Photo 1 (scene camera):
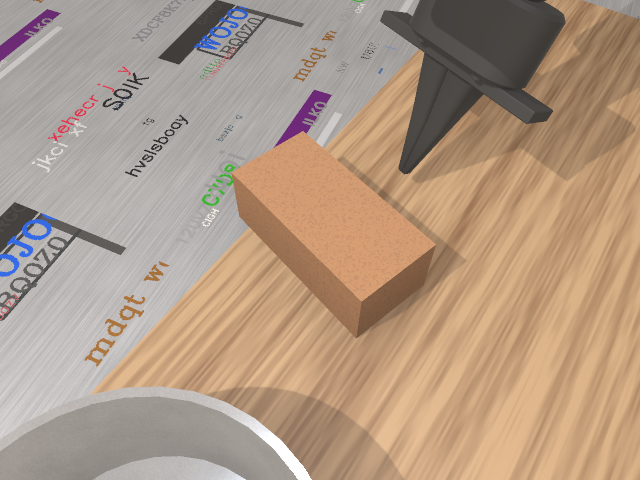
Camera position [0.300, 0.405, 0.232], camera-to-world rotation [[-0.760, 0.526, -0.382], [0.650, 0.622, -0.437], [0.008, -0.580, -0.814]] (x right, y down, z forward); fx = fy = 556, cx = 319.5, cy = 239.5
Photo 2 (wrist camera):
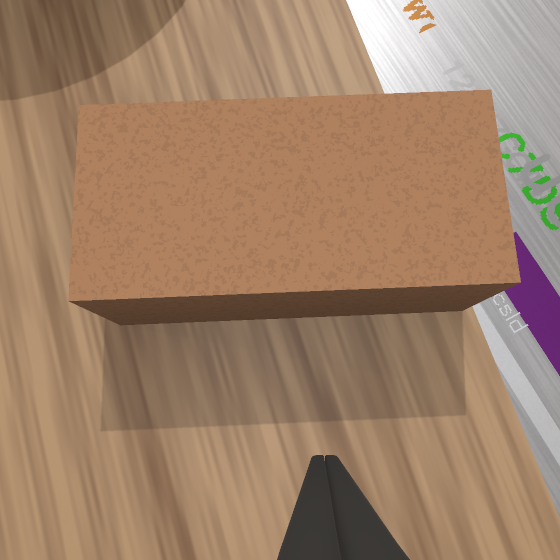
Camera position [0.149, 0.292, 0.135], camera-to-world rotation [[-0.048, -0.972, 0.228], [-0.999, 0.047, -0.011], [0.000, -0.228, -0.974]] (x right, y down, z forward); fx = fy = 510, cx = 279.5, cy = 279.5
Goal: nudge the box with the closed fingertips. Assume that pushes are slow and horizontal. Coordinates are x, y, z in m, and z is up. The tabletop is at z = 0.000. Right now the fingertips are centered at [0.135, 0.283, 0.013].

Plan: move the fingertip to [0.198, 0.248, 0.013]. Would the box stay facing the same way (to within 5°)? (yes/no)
no

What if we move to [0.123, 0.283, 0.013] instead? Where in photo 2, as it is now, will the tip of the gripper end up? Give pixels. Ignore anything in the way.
[328, 521]
